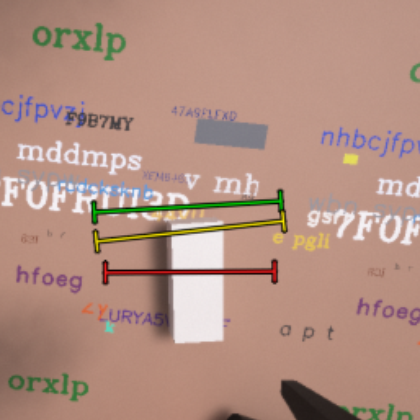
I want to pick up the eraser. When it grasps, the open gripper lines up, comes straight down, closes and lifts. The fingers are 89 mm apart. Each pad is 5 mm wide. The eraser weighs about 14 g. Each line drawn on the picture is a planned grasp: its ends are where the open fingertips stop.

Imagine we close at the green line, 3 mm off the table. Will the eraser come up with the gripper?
No
